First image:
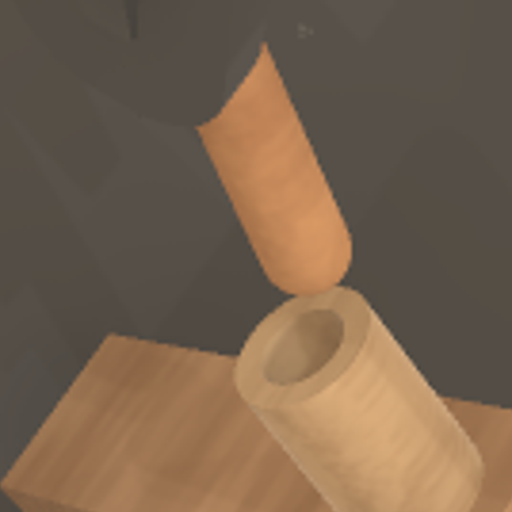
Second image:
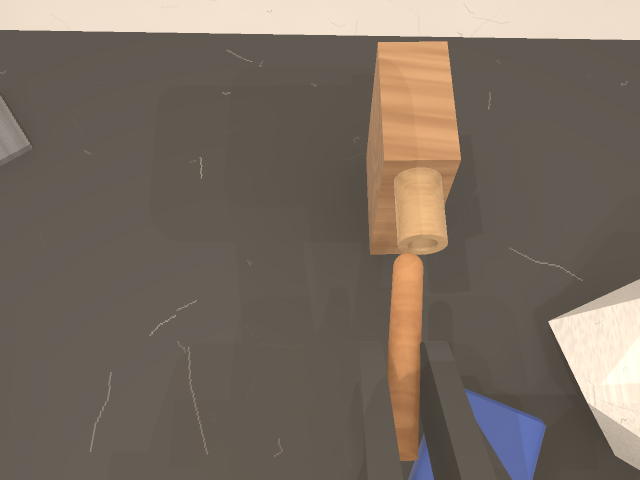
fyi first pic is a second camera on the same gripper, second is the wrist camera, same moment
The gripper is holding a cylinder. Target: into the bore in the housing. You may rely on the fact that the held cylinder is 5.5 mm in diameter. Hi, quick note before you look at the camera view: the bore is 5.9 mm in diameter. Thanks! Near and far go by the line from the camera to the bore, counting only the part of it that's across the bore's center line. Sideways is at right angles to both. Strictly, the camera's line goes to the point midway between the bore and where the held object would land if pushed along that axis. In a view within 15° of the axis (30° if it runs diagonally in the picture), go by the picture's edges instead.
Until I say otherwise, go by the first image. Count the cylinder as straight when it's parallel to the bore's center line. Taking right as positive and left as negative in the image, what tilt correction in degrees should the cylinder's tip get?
10°
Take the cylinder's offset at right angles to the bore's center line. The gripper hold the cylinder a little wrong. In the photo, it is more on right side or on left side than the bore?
Right side
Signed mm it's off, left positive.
-3.2 mm
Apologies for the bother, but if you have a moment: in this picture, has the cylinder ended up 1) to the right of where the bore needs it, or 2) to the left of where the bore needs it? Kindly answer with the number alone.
1
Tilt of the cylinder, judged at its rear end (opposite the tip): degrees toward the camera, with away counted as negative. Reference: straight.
4°
